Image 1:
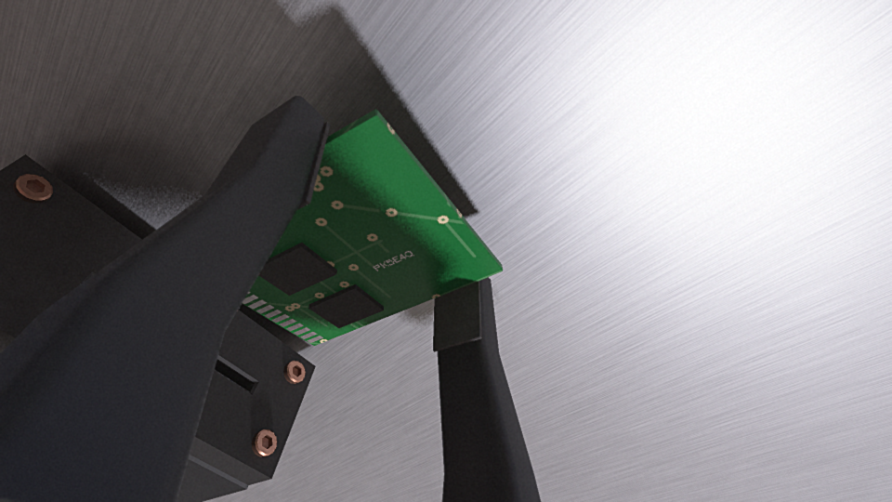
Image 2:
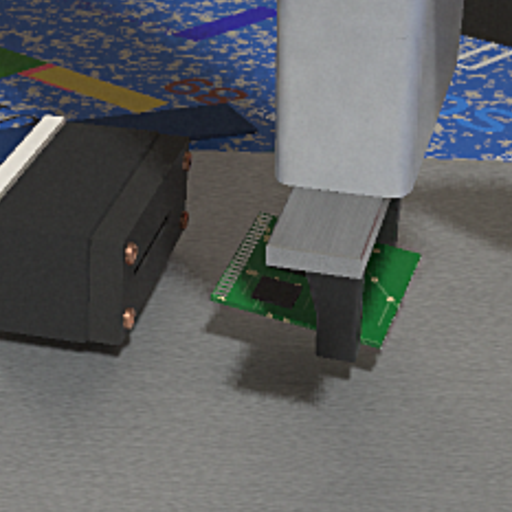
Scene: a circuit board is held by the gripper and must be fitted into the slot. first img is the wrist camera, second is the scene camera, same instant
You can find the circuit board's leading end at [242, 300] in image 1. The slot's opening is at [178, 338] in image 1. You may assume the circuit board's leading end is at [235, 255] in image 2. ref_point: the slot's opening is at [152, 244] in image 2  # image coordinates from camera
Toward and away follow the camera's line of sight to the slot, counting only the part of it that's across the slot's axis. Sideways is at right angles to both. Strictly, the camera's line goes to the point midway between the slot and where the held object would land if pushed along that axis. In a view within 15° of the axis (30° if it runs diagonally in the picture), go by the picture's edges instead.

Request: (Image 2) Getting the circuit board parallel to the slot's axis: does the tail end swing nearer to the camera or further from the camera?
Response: Further
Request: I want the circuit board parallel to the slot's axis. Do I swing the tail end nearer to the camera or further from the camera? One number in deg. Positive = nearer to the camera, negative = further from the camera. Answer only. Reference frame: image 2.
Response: -4
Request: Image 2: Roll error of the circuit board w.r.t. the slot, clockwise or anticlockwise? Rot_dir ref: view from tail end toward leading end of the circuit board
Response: Anticlockwise
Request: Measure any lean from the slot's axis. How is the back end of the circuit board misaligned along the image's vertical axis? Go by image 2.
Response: Tilted down
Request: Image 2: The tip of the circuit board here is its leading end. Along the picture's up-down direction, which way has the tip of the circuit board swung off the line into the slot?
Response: Upward
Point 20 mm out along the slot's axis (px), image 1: [233, 305]
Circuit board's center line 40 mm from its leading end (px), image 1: [420, 217]
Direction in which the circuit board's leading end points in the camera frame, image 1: [-0.87, 0.37, 0.33]
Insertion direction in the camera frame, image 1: [-0.79, 0.40, 0.46]
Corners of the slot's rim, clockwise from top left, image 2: [169, 212], [169, 219], [134, 279], [134, 271]
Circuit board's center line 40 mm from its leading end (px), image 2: [380, 294]
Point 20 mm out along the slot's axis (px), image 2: [224, 253]
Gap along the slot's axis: 23.0 mm
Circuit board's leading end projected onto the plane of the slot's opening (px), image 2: [152, 244]
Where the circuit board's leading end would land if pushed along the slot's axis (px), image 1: [179, 338]
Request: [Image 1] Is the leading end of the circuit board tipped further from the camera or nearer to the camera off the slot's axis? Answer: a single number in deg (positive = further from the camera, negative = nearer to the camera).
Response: -8
